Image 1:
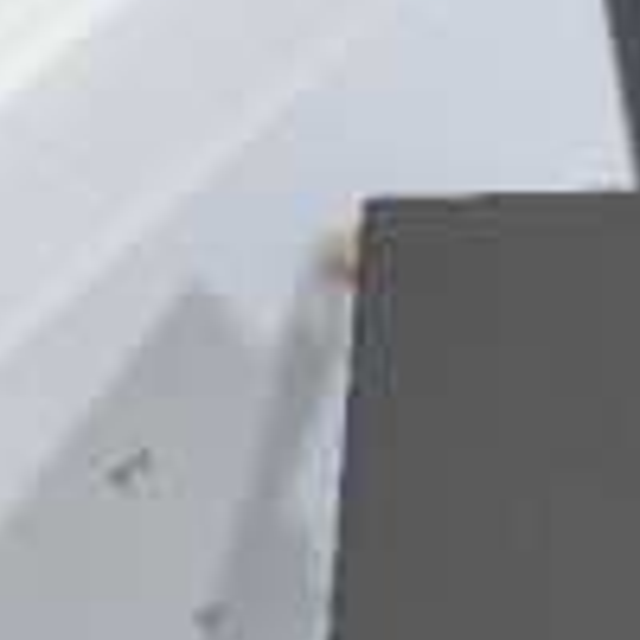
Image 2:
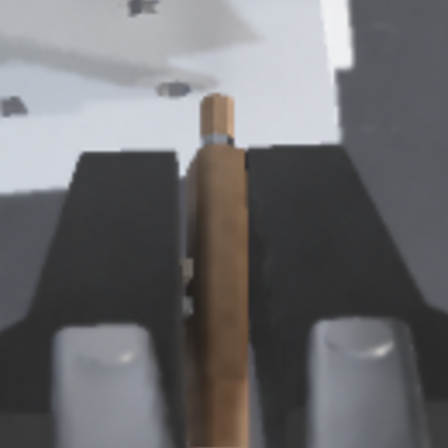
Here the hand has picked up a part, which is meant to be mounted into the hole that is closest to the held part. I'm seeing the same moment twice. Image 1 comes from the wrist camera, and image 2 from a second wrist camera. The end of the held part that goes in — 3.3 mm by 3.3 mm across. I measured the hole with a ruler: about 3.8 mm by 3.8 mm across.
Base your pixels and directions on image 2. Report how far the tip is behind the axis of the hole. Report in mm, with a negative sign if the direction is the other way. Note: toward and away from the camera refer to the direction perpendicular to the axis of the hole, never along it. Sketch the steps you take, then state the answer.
Image 2: tip at (217, 99), hole at (172, 90)
Image 1: tip at (350, 244), hole at (345, 282)
Let g be the gap along the axis, d the offset away from image 2's camera, and s the offset to the right in image 2
s ≈ 4.6 mm
In image 2 it looks 1.2 mm out along the axis: 0.9 g + 0.44 d - 0.01 s = 1.2
In image 1 it looks -2.0 mm across the axis (down is positive): -0.88 d - 0.47 s = -2.0
Solving: g = 1.5 mm, d = -0.2 mm
Answer: -0.2
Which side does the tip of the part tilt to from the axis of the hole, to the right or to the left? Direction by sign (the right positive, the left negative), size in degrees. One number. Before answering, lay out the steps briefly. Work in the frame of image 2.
Tip at (217, 99)
30 mm back along its center line: (215, 384)
If it were straight, that would be at (229, 382)
The difference has a component of 14.6 px to the left
At about 10.37 px/mm, that's 14.6 / 10.37 = 1.4 mm
Its back end leans asin(1.4 / 30) = 3° that way, so its tip points to the right
Answer: 3
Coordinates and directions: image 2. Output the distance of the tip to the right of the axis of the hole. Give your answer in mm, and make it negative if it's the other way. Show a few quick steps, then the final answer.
Tip at (217, 99), hole at (172, 90)
Gap along the axis ≈ 1.4 mm
Pushed straight in, it lands at (216, 87)
Its miss has a component of 44.1 px to the right
Scale that way ≈ 9.56 px/mm
Offset = 44.1 / 9.56 = 4.6 mm
Answer: 4.6
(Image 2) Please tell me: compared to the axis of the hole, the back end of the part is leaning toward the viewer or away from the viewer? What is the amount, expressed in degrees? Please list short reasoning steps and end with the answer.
If it were straight, the part would be seen about 64° from end-on
It's seen about 67° from end-on
Its back end leans 67 - 64 = 3° away from the viewer, so its tip points toward the viewer
Answer: Away, 3 degrees
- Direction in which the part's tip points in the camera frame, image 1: [-0.73, -0.54, 0.42]
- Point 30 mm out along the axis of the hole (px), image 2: (181, 369)
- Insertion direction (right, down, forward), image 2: [-0.02, -0.94, 0.35]
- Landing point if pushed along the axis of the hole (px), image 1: (334, 232)
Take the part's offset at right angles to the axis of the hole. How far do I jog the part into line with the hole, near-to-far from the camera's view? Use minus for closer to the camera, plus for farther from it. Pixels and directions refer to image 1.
+4.2 mm
